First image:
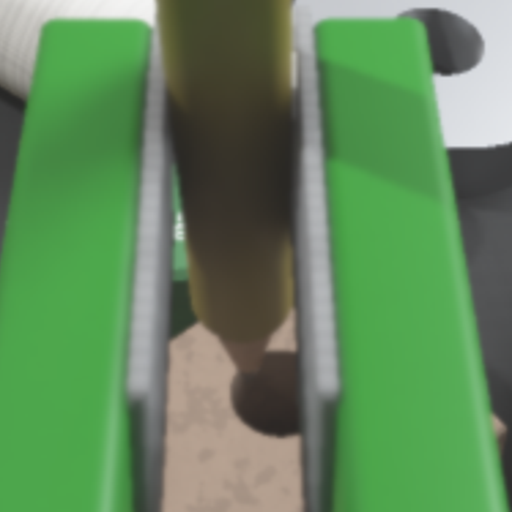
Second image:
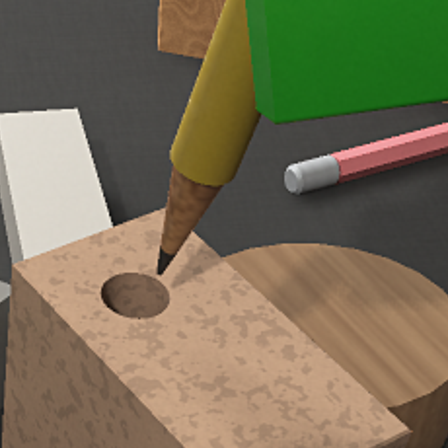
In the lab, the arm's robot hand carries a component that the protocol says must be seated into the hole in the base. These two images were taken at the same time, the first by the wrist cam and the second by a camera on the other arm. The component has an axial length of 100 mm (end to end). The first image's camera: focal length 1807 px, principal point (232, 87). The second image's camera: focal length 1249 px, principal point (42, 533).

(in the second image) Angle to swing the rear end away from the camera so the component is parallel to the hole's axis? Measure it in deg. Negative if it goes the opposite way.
1

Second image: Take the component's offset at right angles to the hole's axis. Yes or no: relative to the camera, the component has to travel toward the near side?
No

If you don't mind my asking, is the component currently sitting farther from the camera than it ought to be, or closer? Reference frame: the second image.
closer

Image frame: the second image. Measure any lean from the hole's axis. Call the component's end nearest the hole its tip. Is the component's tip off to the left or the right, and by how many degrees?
The left, 9°

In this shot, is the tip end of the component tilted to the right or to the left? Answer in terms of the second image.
It's tilted to the left.

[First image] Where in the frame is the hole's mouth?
(280, 392)

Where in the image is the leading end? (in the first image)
(248, 378)

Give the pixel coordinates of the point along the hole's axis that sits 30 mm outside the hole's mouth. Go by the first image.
(287, 217)

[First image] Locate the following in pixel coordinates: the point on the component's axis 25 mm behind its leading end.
(240, 267)

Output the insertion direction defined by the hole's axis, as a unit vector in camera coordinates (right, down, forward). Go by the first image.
[0.00, 0.65, 0.76]

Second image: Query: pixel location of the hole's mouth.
(135, 295)

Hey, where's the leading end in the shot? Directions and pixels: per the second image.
(159, 273)

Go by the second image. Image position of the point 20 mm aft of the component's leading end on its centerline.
(205, 157)

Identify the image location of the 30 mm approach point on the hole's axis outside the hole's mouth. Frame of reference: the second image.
(164, 114)

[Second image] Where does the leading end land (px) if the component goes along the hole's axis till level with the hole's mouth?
(152, 312)

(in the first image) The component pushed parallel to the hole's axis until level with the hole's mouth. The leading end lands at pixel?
(247, 416)

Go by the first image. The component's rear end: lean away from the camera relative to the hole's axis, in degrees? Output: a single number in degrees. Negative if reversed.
-9

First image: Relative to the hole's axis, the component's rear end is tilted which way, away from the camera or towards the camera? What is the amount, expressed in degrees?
9° towards
